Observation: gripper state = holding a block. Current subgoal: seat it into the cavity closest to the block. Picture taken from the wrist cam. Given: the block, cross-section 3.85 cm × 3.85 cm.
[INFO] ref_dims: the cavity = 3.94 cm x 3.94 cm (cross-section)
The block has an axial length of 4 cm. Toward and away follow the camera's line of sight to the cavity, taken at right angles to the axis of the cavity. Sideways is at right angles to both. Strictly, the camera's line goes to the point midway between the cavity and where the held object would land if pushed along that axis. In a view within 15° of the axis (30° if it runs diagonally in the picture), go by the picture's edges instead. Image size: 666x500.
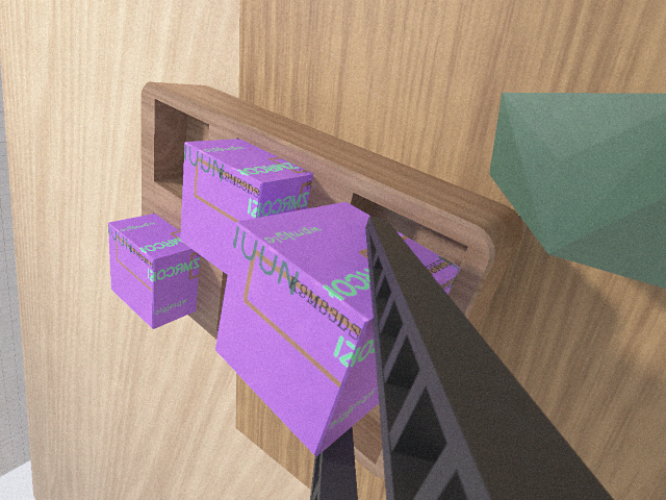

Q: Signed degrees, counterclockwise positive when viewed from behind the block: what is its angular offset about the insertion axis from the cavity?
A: -2

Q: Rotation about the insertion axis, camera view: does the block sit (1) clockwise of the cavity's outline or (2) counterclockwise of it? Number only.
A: 1

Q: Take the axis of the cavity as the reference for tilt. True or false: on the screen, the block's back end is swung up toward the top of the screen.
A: True

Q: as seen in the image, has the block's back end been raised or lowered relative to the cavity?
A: it's been raised.

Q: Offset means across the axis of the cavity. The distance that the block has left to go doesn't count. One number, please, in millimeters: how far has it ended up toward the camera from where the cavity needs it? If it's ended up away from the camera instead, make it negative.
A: +1.5 mm

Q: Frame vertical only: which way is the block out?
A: Toward the bottom

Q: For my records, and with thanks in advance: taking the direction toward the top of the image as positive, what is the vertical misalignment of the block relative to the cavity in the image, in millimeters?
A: -2.5 mm

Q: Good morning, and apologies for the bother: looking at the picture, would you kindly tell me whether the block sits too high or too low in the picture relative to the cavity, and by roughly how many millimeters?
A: Too low, by 2.5 mm
